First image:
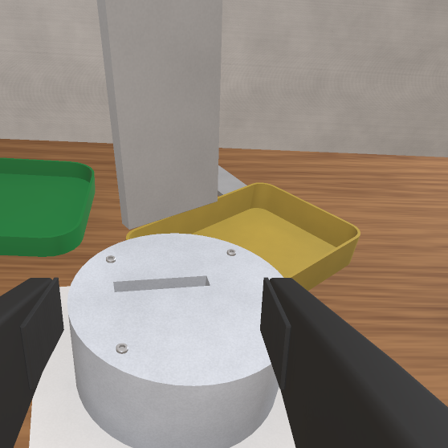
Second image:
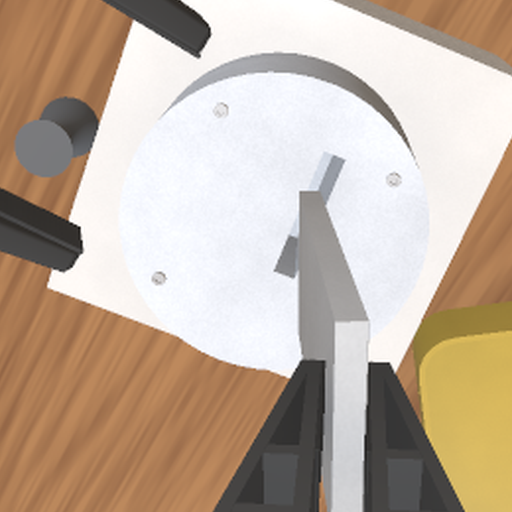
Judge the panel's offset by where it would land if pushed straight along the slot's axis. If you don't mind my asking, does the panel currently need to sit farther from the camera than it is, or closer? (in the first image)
closer

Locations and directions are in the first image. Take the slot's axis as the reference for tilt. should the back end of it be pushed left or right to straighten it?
right

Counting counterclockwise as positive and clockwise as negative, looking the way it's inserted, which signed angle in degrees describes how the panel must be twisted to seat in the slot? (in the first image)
-21.5°

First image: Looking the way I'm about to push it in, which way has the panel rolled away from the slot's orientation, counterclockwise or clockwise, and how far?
Counterclockwise, 21.5°.

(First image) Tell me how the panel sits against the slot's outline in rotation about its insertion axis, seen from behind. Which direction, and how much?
Counterclockwise, 21.5 degrees

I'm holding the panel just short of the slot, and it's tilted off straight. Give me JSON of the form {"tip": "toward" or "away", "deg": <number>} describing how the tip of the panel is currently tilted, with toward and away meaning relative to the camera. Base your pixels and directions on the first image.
{"tip": "toward", "deg": 2.0}

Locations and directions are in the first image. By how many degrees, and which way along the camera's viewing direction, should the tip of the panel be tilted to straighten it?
2.0° away from the camera

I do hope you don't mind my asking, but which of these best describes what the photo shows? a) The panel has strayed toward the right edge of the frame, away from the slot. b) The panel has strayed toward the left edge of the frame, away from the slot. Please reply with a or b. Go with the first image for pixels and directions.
a

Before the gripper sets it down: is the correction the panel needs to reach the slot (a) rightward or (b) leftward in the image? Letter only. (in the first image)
b
